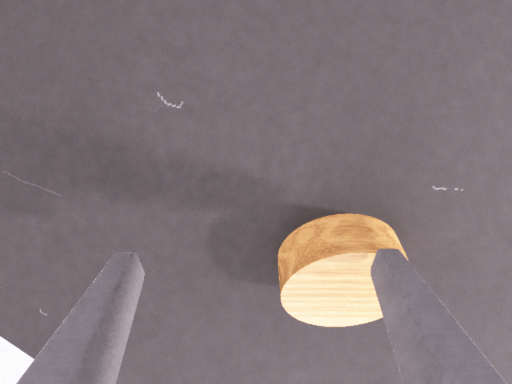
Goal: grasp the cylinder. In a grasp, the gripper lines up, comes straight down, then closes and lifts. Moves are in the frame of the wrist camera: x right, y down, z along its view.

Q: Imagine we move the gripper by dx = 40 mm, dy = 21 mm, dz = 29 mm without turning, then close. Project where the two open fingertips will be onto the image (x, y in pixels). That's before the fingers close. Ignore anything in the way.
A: [249, 293] and [435, 291]

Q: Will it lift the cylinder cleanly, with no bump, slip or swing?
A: Yes.

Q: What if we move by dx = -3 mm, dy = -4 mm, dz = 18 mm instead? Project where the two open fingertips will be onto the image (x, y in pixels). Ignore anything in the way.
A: [149, 244] and [349, 241]

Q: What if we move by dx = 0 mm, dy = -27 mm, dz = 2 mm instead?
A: [142, 190] and [371, 187]

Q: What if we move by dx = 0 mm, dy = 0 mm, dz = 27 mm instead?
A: [163, 249] and [350, 246]
